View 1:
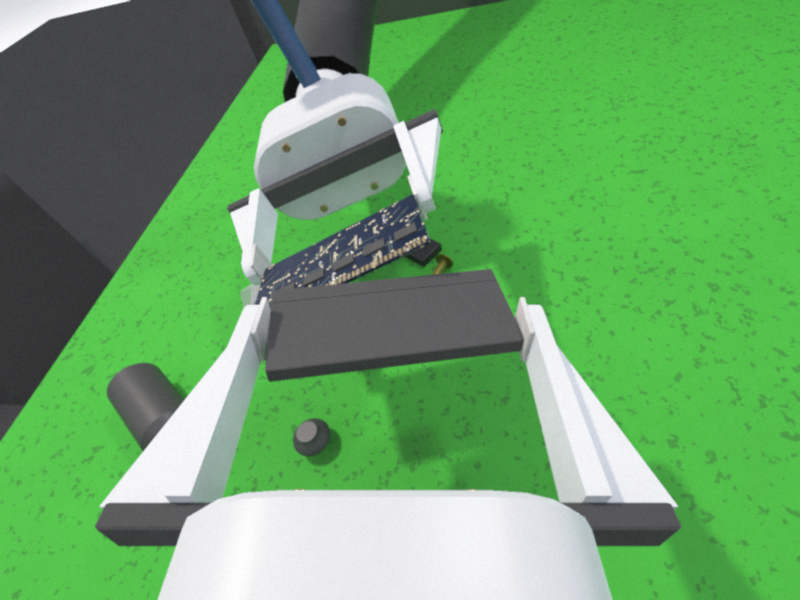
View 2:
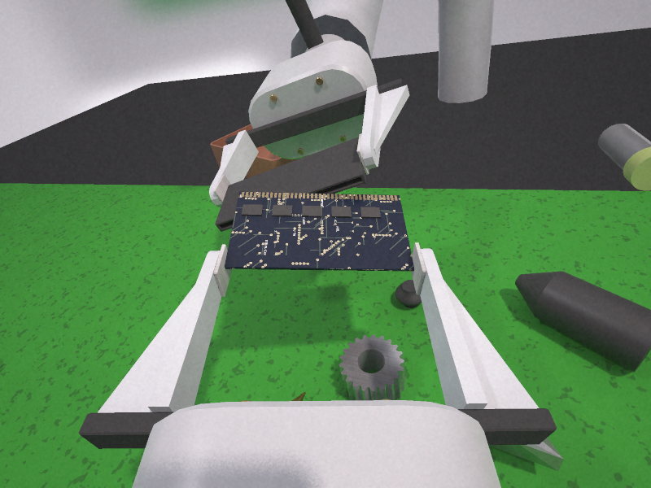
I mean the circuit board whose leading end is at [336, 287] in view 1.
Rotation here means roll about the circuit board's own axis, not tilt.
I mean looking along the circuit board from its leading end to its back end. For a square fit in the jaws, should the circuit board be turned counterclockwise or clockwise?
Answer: clockwise
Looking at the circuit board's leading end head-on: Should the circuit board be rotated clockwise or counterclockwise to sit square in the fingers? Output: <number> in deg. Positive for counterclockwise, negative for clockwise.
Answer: -3
